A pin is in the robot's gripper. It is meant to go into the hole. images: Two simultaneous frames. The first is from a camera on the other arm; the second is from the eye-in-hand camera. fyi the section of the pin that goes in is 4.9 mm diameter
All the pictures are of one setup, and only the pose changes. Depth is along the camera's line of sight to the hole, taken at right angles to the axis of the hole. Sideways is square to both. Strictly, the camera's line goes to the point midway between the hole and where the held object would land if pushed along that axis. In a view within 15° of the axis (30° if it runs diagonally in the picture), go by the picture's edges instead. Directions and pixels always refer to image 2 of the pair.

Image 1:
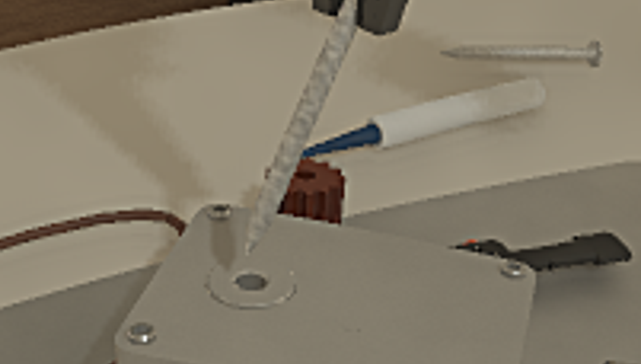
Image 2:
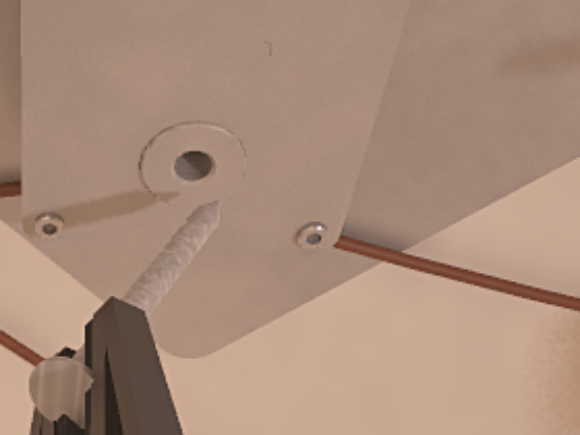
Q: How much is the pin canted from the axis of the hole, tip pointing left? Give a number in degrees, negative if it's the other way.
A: -20.0
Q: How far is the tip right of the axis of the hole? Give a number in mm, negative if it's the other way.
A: +3.9
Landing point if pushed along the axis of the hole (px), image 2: [214, 169]

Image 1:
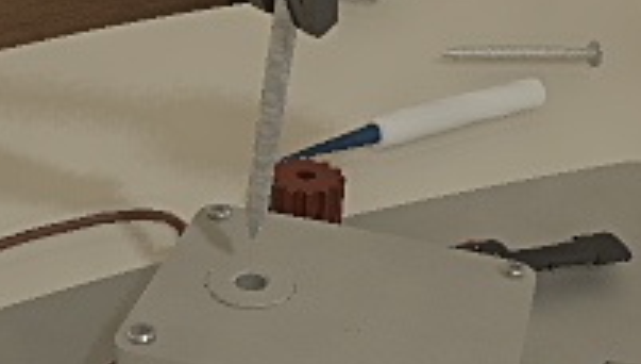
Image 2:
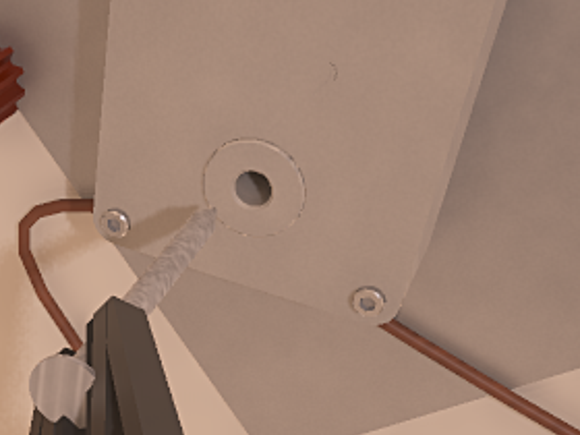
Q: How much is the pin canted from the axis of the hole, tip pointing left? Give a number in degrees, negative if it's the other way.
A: +0.2
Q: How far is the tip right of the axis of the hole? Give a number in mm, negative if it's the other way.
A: -3.2
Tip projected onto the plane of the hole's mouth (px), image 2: [229, 190]

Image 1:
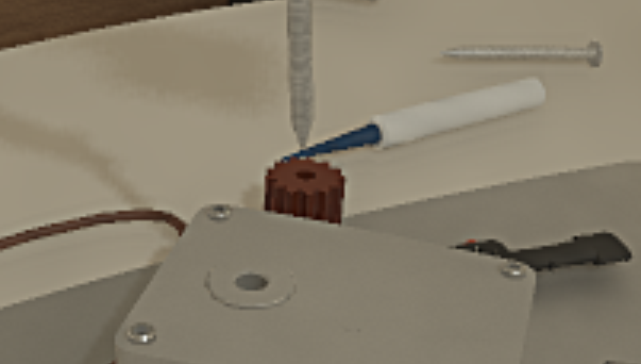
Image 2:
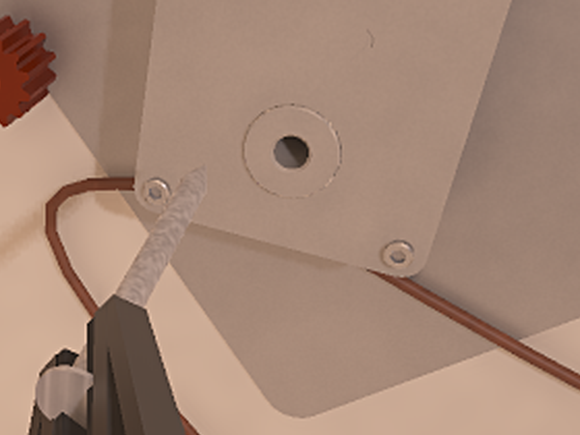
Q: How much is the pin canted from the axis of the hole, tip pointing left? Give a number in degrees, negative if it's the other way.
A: +2.3
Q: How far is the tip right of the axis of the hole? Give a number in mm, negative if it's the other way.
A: -9.5
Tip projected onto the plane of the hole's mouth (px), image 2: [247, 108]

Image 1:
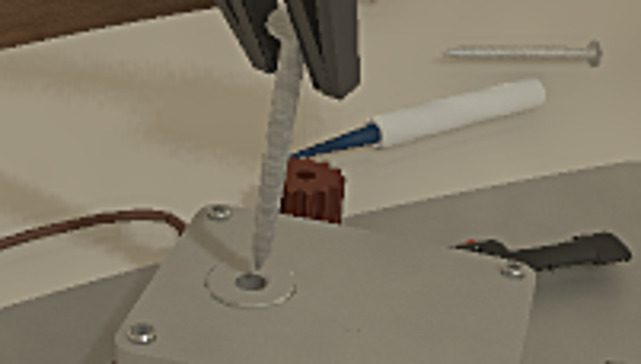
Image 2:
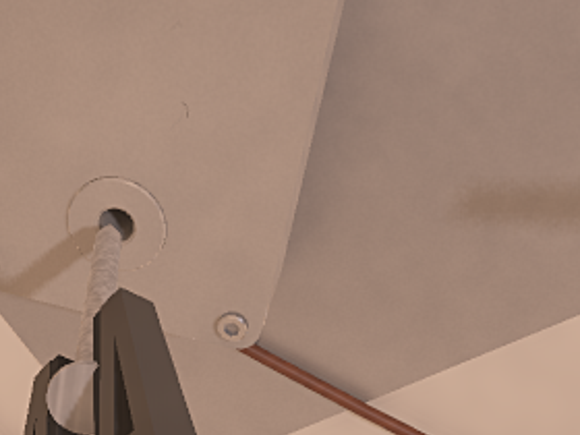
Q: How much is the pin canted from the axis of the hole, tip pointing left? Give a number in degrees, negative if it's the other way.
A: +8.7
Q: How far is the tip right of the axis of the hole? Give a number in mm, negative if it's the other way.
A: -0.9
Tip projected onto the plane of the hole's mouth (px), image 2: [113, 220]
